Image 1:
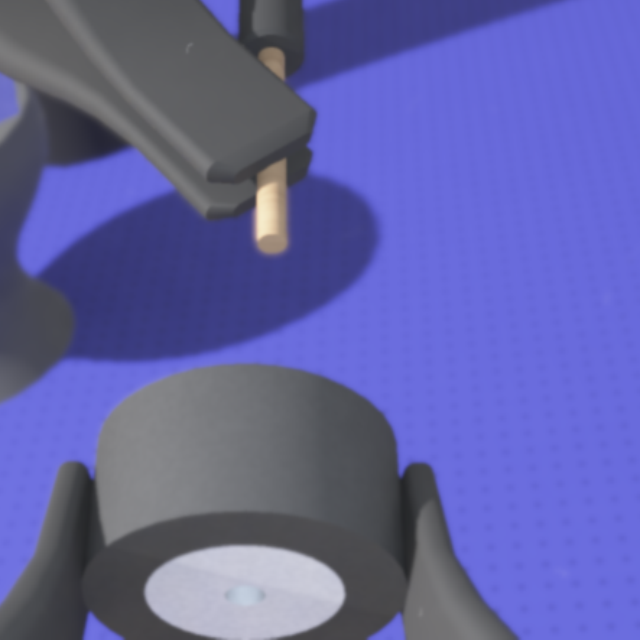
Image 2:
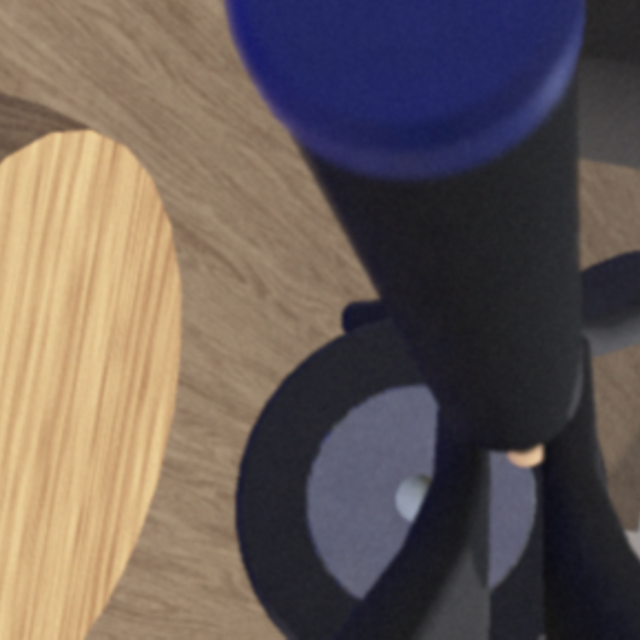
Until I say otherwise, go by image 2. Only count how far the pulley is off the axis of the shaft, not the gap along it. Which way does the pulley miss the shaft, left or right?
left
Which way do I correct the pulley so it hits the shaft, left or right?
right
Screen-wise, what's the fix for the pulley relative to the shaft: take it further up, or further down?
Take it further up on the screen.
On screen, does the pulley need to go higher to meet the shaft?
Yes
